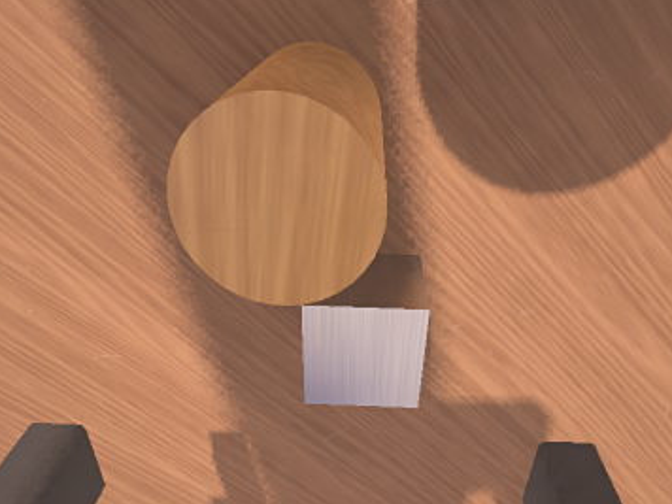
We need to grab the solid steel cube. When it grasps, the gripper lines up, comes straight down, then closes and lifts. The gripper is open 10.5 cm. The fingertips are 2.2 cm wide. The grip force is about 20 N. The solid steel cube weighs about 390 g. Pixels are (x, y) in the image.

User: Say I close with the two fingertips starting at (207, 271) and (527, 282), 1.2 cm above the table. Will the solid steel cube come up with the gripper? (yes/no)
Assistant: yes
